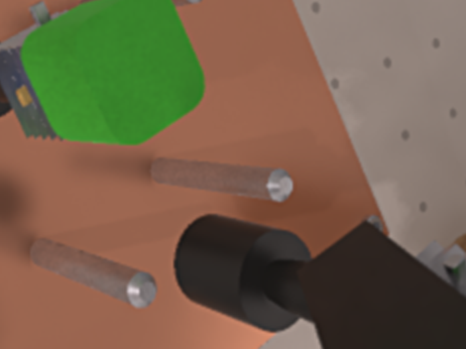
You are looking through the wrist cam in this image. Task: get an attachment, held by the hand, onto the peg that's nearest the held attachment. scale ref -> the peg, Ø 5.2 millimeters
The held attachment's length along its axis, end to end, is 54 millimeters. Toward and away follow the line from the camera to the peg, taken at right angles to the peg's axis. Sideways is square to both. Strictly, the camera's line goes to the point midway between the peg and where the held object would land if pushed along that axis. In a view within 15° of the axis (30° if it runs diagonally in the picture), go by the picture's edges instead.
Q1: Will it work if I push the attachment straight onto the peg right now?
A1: No. Shift the attachment 7.2 mm down in the image and 7.5 mm toward the camera. Then push it straight on.
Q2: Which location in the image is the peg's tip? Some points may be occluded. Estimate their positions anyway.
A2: (147, 291)
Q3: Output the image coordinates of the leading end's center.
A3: (208, 259)
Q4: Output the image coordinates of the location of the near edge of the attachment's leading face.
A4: (174, 247)
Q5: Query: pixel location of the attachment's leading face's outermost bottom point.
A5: (196, 303)
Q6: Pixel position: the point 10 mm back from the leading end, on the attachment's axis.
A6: (261, 275)
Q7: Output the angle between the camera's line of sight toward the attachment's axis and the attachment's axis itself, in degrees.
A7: 44
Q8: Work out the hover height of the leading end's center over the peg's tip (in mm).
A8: 2.1
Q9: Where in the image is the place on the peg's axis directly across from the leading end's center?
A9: (156, 295)
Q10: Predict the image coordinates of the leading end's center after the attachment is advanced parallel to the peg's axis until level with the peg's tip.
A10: (198, 256)
